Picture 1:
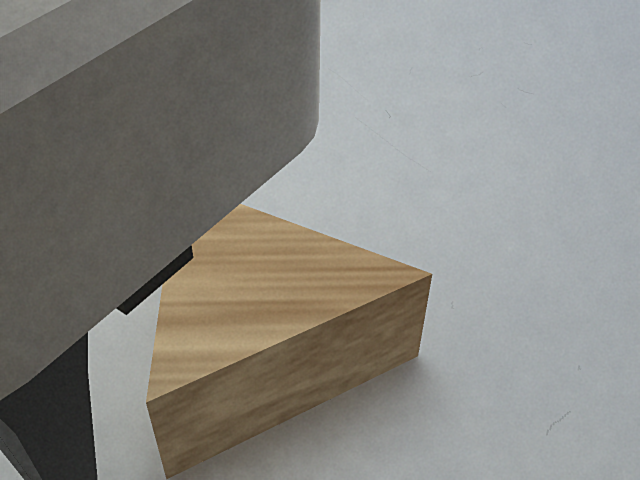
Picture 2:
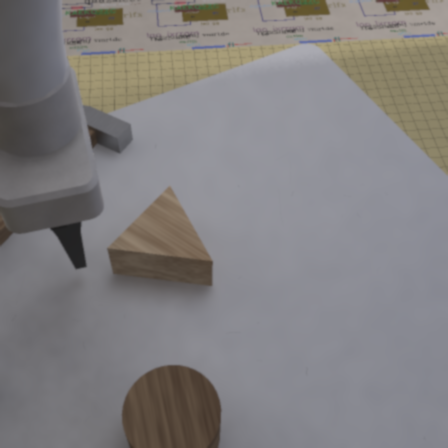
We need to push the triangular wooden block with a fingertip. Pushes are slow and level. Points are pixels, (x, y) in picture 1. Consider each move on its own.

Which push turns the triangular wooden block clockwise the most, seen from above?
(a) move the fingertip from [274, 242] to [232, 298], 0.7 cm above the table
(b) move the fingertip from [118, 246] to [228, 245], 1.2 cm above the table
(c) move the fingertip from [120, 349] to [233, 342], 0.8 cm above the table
(b)

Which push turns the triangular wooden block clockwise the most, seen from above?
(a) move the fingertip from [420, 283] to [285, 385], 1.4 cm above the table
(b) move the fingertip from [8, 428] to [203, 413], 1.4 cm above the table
(a)

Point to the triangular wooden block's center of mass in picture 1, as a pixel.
[256, 320]

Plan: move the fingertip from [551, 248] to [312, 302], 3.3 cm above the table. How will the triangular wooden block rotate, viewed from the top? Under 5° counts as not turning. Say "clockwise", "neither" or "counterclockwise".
clockwise

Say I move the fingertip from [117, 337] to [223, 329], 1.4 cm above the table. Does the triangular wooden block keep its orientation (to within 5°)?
Yes.

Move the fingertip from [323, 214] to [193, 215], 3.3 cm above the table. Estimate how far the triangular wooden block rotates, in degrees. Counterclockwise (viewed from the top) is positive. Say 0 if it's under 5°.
16

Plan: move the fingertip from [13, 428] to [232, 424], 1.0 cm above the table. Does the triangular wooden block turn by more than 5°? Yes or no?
Yes

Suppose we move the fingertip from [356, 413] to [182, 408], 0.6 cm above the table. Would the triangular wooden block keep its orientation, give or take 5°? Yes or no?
No
